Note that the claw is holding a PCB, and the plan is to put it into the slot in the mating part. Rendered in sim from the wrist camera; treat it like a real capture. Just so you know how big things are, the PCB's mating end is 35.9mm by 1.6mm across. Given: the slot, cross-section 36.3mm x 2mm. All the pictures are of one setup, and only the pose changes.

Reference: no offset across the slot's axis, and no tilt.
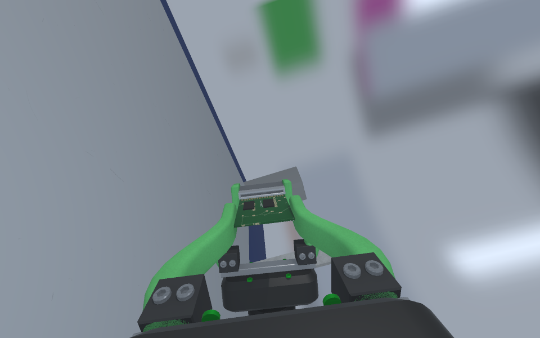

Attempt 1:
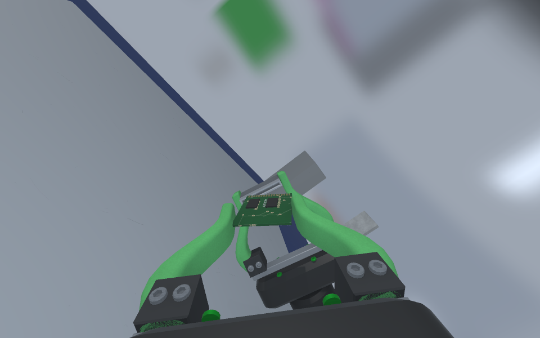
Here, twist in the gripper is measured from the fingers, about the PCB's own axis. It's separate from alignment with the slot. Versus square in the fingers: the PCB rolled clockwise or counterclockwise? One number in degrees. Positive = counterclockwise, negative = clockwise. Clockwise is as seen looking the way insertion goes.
0.3

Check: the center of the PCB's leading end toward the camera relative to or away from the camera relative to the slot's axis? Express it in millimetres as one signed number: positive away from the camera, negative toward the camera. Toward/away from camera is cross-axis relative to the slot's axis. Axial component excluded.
-2

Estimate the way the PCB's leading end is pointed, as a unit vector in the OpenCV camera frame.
[0.12, -0.25, 0.96]

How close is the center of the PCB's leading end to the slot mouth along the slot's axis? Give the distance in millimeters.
Can't tell exactly at this size: roughly 2 to 21 mm. A closer look would help.
